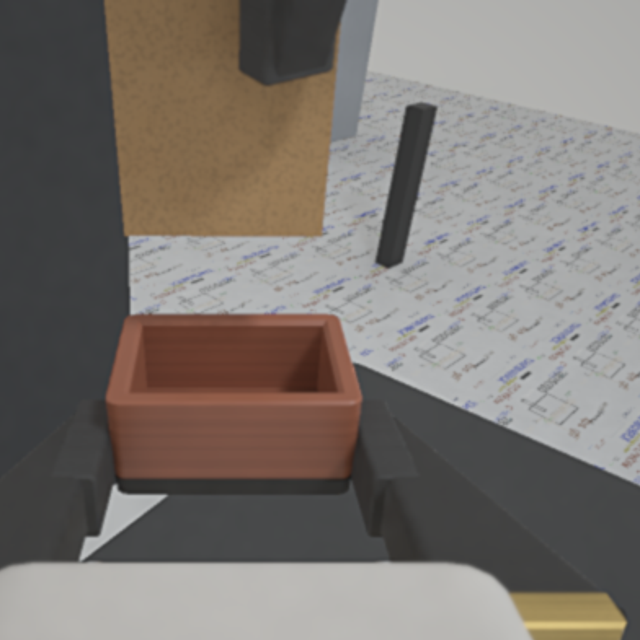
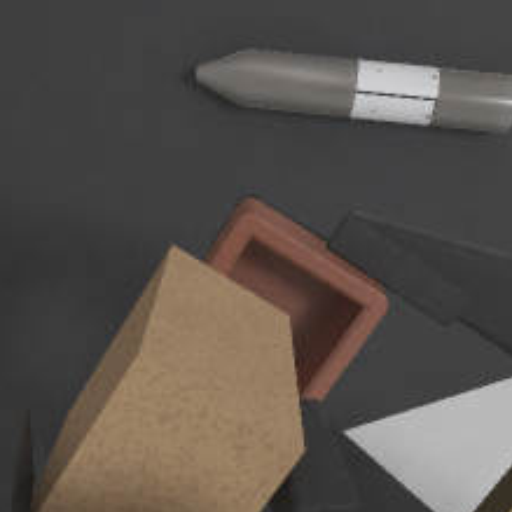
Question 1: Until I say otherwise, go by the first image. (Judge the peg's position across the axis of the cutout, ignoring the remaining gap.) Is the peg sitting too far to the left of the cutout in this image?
Yes

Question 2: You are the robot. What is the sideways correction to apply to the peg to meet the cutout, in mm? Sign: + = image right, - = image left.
+2 mm

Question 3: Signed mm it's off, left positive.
2 mm

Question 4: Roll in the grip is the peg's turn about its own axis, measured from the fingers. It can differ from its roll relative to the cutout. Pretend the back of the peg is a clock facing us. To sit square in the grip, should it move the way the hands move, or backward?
It should move backward, 32°.

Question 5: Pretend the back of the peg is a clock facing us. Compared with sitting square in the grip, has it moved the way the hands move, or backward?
It has moved the way the hands move, 32°.

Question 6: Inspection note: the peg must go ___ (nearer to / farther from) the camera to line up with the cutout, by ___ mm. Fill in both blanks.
Nearer to, 15 mm

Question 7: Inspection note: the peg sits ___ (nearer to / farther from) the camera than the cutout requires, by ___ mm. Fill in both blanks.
Farther from, 15 mm
